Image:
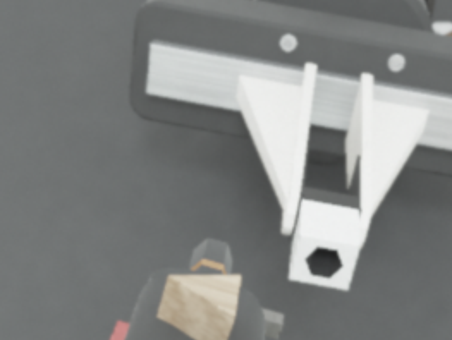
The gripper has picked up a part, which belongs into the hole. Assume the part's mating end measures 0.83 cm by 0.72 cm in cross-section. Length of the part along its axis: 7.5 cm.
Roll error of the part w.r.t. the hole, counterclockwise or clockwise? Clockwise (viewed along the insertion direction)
Clockwise
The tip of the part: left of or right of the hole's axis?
Left
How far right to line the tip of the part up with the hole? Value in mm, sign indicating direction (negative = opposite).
23
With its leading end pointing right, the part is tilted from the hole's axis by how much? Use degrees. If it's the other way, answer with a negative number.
-1
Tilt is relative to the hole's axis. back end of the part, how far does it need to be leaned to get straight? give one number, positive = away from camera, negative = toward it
+2°
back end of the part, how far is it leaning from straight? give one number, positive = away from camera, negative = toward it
-2°
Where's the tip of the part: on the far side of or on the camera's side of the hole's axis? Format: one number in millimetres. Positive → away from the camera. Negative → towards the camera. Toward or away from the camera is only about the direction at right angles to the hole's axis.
-1
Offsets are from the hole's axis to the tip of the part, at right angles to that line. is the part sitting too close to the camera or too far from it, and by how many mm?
too close to the camera, 1 mm
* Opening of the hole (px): [324, 262]
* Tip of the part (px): [213, 254]
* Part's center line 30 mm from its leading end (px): [196, 333]
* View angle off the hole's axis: 30°
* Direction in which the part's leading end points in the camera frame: [0.09, -0.52, 0.85]
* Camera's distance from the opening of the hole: 17.0 cm
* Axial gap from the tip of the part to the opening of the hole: 6 mm
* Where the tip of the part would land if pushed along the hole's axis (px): [216, 241]
